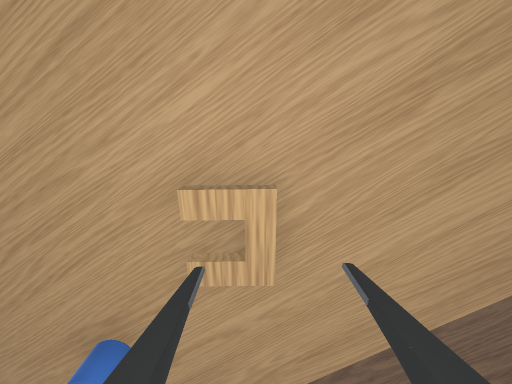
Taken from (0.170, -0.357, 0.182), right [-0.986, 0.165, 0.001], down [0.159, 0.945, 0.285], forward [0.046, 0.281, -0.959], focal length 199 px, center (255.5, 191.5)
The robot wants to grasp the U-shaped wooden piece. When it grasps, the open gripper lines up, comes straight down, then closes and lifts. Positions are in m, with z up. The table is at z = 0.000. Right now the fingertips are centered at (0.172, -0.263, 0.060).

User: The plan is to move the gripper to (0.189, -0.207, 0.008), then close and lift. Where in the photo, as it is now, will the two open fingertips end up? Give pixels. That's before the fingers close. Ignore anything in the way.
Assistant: (214, 282) and (308, 280)

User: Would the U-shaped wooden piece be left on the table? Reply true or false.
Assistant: true

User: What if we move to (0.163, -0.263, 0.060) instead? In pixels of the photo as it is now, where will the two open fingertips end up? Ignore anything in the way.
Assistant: (217, 266) and (355, 263)

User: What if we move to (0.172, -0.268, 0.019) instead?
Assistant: (214, 234) and (323, 231)
